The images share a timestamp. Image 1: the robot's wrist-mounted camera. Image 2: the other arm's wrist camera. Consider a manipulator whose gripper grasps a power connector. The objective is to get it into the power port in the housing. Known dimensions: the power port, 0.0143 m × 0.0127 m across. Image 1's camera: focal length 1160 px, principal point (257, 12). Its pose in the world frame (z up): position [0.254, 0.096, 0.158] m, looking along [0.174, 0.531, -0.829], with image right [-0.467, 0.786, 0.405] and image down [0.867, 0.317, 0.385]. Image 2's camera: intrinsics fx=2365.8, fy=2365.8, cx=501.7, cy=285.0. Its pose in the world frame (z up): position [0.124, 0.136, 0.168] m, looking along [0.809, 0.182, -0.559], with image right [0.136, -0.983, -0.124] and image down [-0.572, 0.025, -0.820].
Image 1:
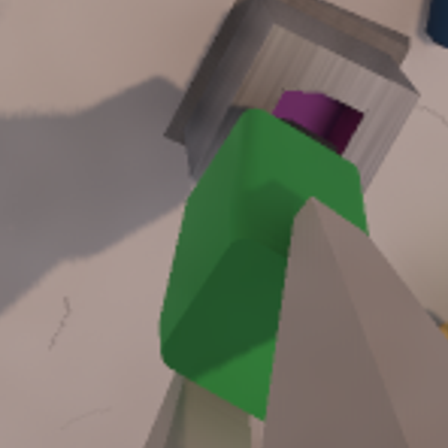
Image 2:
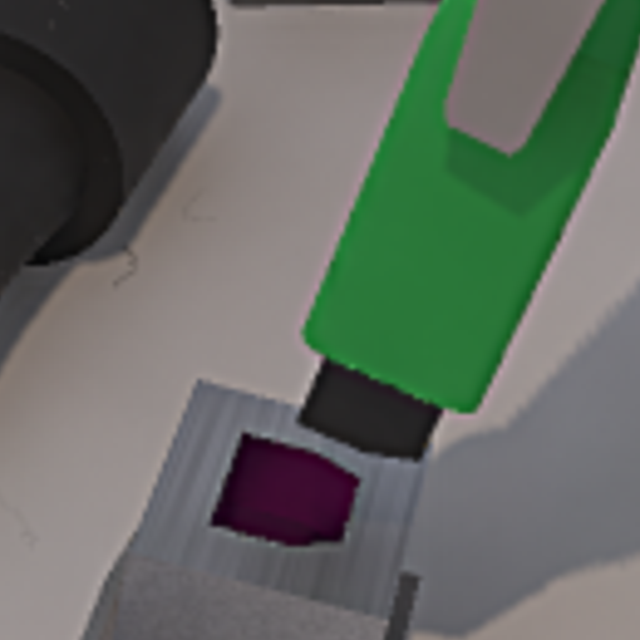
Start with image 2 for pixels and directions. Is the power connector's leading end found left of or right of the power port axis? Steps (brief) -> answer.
Tip at (371, 409), power port at (288, 494)
Gap along the axis ≈ 11.0 mm
Pushed straight in, it lands at (350, 493)
Its miss has a component of 59.6 px right
Scale that way ≈ 10.21 px/mm
Offset = 59.6 / 10.21 = 5.8 mm
Answer: right

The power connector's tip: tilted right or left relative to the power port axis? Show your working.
Tip at (371, 409)
30 mm back along its center line: (481, 163)
If it were straight, that would be at (435, 156)
The difference has a component of 46.1 px right
At about 11.29 px/mm, that's 46.1 / 11.29 = 4.1 mm
Its back end leans asin(4.1 / 30) = 8° that way, so its tip points left
Answer: left

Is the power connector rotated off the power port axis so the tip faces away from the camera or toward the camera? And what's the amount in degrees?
toward, 2°

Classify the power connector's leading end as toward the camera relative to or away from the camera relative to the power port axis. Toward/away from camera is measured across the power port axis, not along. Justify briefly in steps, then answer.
Image 2: tip at (371, 409), power port at (288, 494)
Image 1: tip at (273, 163), power port at (305, 136)
Let g be the gap along the axis, d the offset away from image 2's camera, and s the offset to the right in image 2
s ≈ 5.8 mm
In image 2 it looks 9.6 mm out along the axis: 0.74 g + 0.67 d - 0.01 s = 9.6
In image 1 it looks -5.6 mm across the axis (right is positive): -0.74 d - 0.67 s = -5.6
Solving: g = 11.0 mm, d = 2.3 mm
Answer: away
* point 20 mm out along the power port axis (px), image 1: (328, 190)
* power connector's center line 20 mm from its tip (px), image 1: (270, 221)
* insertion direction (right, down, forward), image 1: [-0.11, -0.25, 0.96]
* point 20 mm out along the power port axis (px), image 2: (325, 337)
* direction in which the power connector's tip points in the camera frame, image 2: [-0.36, 0.76, 0.55]
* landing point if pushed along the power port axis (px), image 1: (264, 135)
